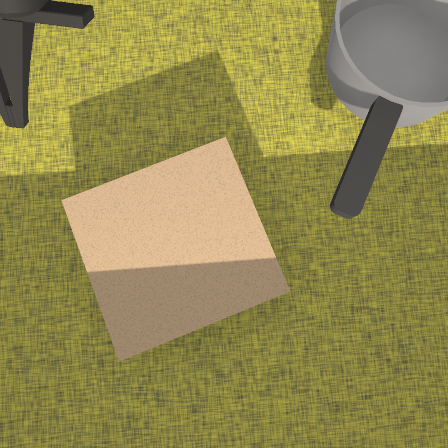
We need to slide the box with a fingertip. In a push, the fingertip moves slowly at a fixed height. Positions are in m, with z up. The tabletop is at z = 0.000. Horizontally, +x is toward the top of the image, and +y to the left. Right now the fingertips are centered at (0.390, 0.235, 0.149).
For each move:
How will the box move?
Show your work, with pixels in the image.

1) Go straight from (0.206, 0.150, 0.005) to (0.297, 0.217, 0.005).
Center of mass: (177, 247)
Path: (183, 392) to (108, 284)
Looking along the push, its line passes 0.069 m left of the center of mass.
Pushing on the left turns it clockwise.
Answer: It slides, and turns clockwise by about 50° (seen from above).
